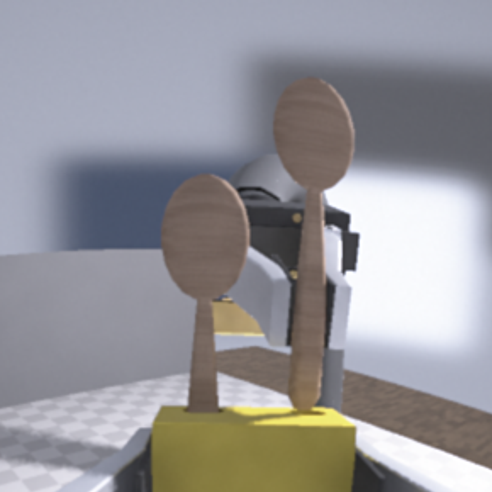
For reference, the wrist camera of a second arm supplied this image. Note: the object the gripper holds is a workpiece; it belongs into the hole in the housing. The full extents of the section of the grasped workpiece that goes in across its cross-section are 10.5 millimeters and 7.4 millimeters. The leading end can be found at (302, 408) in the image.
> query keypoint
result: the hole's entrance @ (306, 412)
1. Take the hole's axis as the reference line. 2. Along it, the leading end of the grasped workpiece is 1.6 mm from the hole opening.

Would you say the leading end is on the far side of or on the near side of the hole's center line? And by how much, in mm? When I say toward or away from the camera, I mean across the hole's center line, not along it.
Can't tell exactly from this view: probably between 10 mm to the near side and 4 mm to the far side. I'd look again from closer, or from another side.

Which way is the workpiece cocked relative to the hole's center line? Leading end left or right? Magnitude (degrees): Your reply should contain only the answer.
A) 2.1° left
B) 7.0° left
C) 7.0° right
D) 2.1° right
A

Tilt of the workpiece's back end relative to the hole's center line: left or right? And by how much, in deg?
2.1° right

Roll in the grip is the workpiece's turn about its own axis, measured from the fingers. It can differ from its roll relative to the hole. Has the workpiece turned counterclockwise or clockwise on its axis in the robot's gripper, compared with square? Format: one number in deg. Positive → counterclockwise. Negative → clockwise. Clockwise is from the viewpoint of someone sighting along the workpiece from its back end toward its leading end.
7.8

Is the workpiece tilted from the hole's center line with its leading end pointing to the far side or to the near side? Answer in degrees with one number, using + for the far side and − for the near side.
1.2

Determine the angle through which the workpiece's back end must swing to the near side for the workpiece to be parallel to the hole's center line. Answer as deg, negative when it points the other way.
-1.2
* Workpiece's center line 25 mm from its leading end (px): (308, 330)
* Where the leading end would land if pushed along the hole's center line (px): (302, 413)
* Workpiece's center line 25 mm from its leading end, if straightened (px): (305, 330)
